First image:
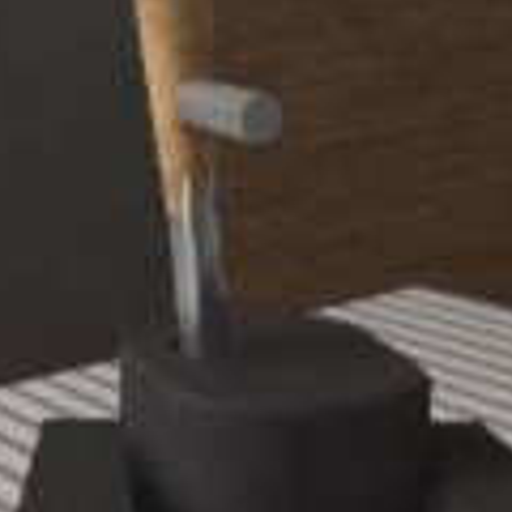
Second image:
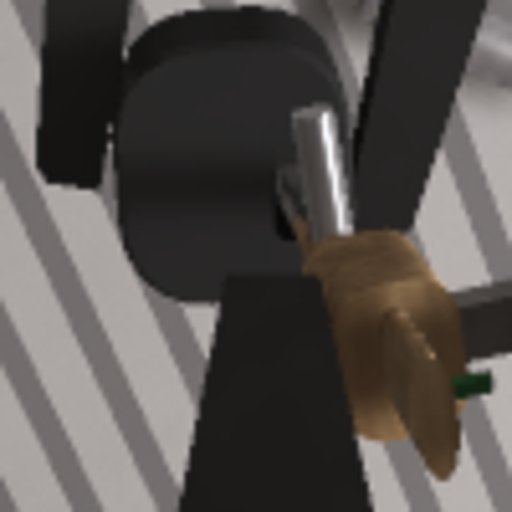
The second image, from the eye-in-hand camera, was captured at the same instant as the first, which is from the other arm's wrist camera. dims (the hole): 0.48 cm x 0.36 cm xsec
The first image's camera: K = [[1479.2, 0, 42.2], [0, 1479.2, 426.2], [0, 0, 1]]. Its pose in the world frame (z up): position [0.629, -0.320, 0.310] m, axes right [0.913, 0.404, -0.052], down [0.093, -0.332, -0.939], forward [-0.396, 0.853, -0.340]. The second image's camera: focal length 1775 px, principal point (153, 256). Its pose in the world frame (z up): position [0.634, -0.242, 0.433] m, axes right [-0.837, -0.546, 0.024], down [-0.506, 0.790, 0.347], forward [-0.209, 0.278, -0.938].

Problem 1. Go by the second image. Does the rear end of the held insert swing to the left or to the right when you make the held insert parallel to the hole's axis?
Left
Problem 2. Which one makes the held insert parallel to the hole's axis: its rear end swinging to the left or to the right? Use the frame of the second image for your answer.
Left
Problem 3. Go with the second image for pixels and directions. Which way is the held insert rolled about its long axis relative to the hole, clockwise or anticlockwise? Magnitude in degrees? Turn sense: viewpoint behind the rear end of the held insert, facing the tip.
Hard to tell from this view: somewhere between 11 degrees clockwise and 18 degrees anticlockwise. I'd look again from closer, or from another side.
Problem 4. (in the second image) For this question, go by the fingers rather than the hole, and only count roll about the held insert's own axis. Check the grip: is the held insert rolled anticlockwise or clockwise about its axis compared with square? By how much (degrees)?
Hard to tell from this view: somewhere between 6 degrees clockwise and 23 degrees anticlockwise. I'd look again from closer, or from another side.
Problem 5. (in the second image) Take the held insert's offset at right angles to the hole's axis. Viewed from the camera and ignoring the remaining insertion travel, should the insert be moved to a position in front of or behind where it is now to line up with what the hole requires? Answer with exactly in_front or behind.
behind
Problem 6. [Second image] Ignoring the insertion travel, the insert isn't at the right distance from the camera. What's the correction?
Move it farther from the camera.
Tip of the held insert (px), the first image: (205, 352)
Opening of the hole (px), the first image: (193, 345)
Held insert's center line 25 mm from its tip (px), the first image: (177, 46)
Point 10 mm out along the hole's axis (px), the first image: (196, 229)
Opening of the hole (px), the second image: (292, 216)
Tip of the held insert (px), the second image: (291, 185)
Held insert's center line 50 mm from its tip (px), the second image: (420, 394)
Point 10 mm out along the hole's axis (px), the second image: (298, 251)
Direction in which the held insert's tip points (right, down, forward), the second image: [-0.10, -0.32, 0.94]
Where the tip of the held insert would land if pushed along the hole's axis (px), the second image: (291, 184)
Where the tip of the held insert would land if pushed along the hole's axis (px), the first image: (205, 355)
